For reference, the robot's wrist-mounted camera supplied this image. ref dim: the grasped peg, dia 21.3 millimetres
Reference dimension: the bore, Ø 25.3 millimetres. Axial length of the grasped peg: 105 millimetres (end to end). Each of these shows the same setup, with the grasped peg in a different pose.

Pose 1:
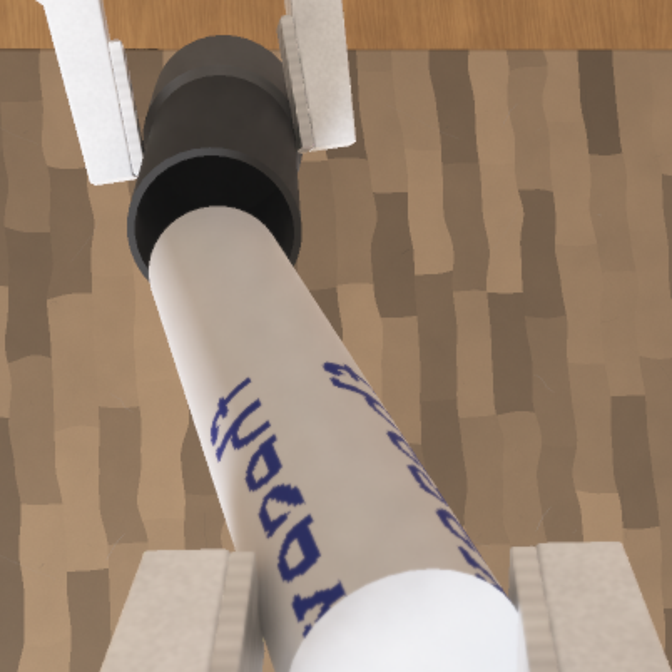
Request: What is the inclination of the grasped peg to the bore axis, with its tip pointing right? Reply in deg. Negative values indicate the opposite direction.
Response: -10
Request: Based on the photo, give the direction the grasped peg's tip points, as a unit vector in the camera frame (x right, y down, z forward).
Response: [-0.28, -0.43, 0.86]

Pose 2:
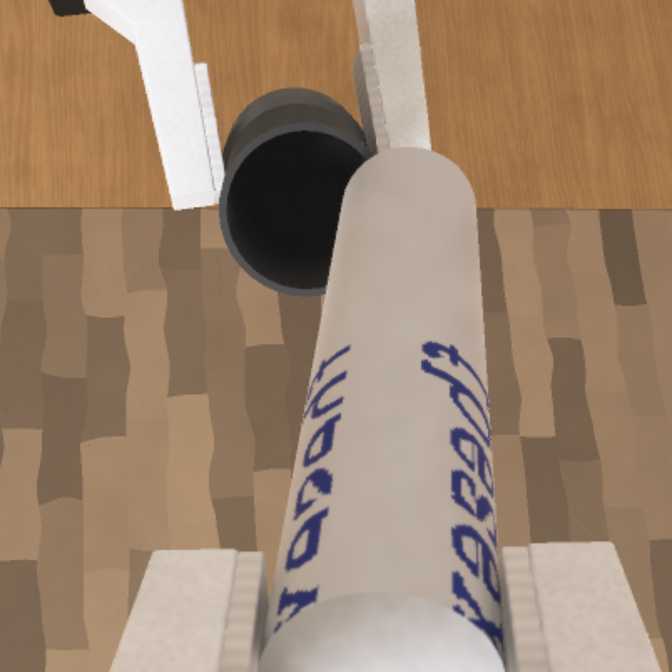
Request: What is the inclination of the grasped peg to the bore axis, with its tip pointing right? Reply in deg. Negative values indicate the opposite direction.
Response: 7
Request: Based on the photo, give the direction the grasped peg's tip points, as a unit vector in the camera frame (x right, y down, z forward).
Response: [0.04, -0.53, 0.85]

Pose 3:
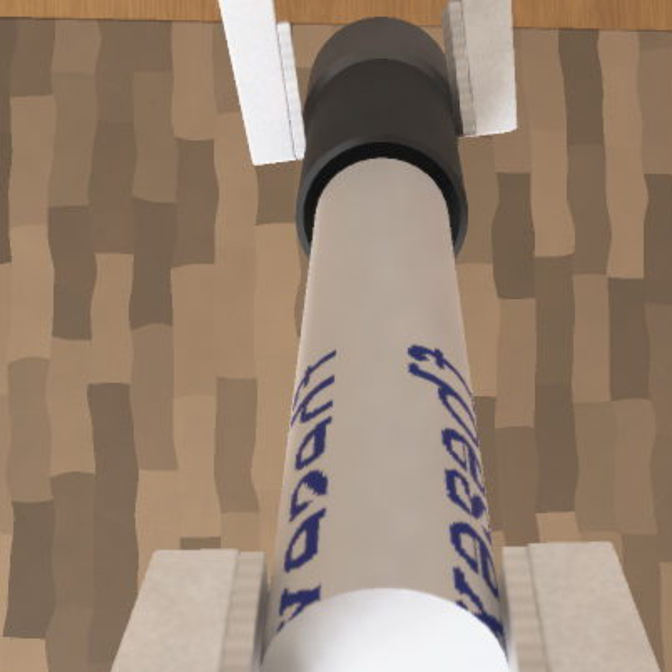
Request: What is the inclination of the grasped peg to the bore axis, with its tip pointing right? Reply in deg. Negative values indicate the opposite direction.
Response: 0
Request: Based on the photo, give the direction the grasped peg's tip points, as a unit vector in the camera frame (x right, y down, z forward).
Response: [-0.01, -0.51, 0.86]

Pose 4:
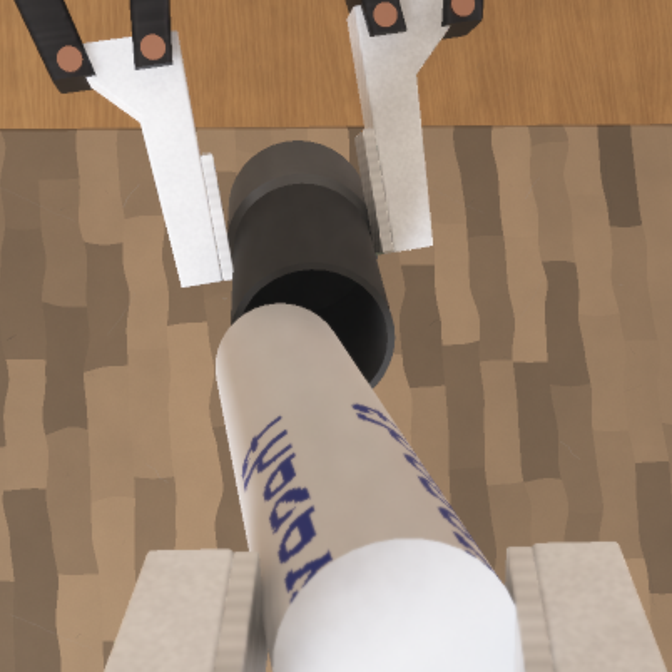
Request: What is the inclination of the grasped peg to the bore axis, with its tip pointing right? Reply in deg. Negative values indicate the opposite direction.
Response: -5
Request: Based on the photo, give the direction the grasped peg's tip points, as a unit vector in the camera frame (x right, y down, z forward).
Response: [-0.18, -0.27, 0.94]

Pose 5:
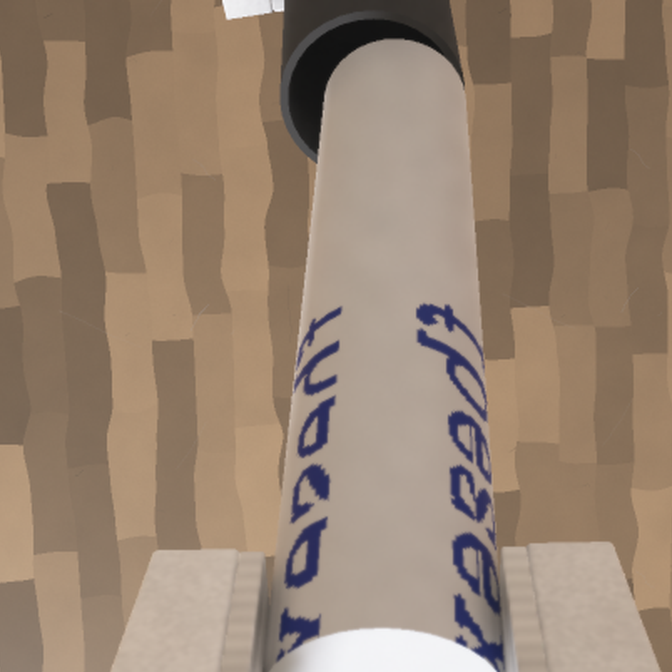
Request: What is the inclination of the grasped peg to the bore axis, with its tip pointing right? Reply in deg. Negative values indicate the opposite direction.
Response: 3
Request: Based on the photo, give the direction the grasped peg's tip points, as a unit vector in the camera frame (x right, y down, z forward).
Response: [0.01, -0.68, 0.73]

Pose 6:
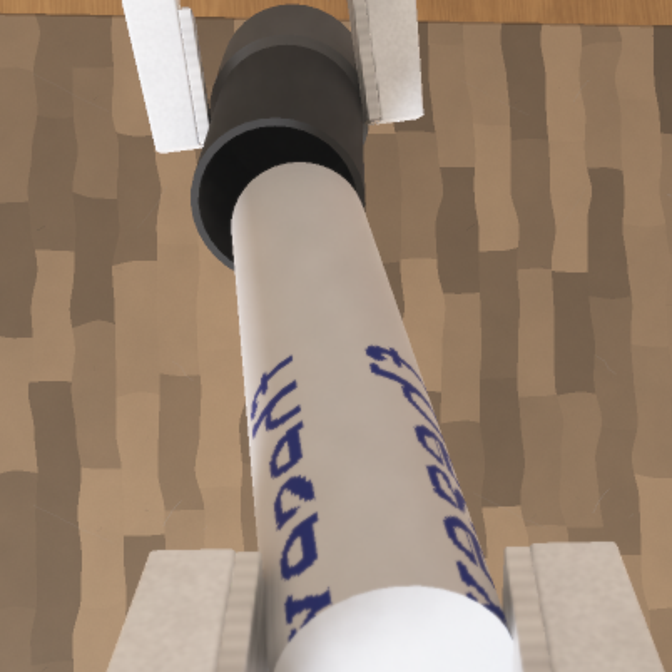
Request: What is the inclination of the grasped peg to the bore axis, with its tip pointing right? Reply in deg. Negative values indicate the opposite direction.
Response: -6
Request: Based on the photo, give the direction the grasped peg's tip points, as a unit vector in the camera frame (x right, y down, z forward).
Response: [-0.14, -0.51, 0.85]

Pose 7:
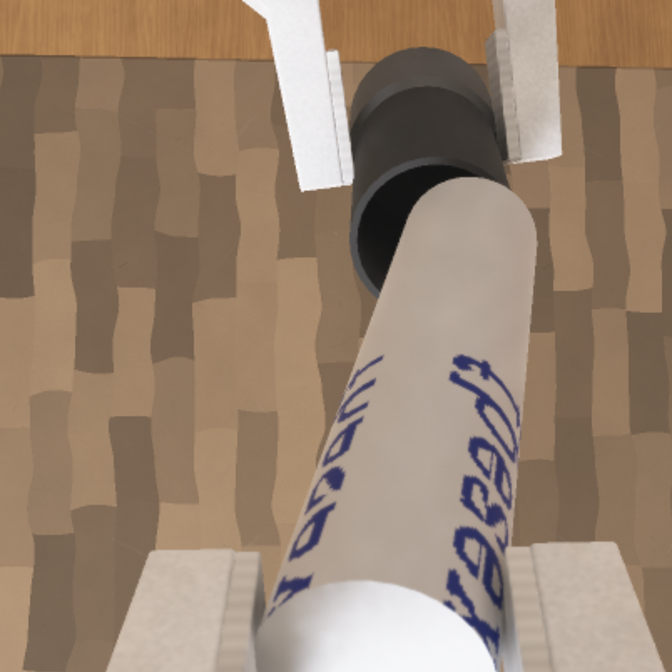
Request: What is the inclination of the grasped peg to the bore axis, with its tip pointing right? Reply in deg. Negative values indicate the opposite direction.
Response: 8
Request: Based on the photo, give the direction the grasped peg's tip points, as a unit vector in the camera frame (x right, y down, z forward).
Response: [0.14, -0.48, 0.86]

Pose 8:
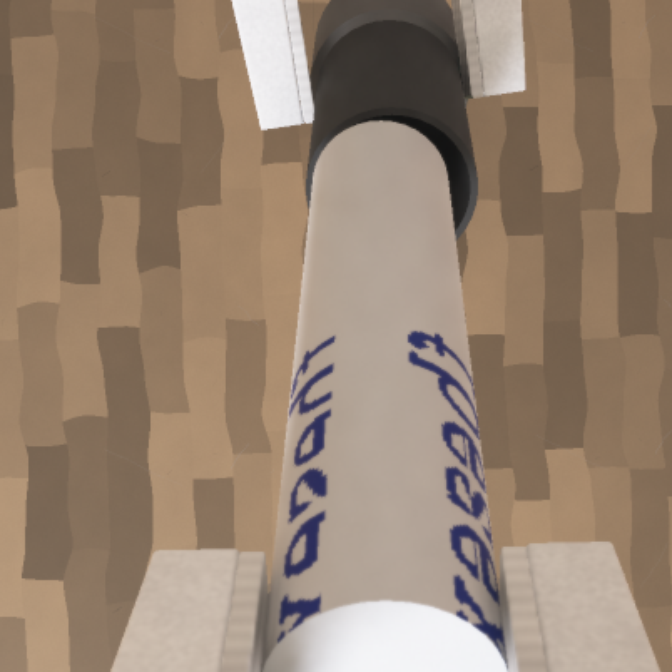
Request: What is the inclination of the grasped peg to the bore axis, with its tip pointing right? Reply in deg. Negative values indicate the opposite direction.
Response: 0
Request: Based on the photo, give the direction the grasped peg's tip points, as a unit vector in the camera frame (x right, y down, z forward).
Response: [-0.01, -0.57, 0.82]
